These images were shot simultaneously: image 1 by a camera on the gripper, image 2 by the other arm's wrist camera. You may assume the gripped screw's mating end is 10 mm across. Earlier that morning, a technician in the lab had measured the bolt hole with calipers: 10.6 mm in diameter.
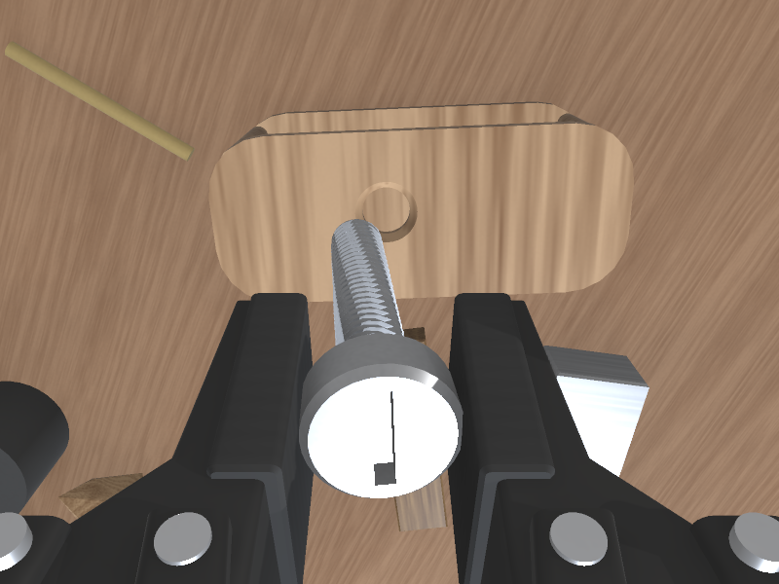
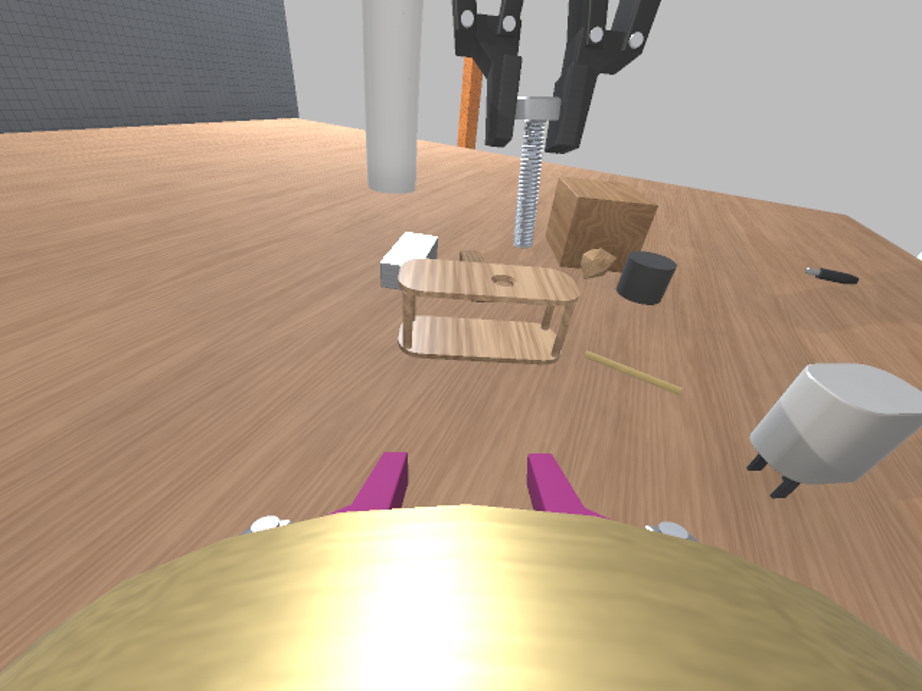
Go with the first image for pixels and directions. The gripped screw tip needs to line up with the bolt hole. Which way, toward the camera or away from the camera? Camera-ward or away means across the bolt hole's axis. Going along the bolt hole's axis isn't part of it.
toward
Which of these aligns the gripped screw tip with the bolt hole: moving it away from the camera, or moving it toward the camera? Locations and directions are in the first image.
toward
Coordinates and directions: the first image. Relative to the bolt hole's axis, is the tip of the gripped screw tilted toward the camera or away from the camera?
toward
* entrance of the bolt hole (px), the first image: (386, 212)
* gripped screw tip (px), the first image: (356, 242)
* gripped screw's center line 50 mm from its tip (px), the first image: (376, 388)
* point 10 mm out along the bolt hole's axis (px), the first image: (386, 225)
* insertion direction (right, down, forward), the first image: [0.00, -0.38, 0.93]
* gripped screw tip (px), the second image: (522, 245)
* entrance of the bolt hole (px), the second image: (504, 280)
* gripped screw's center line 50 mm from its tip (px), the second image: (534, 126)
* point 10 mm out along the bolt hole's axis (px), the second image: (507, 262)
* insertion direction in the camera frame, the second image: [-0.10, 0.81, 0.58]
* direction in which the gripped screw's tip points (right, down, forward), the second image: [-0.01, 0.85, 0.53]
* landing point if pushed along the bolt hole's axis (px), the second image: (515, 281)
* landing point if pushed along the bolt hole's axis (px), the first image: (359, 214)
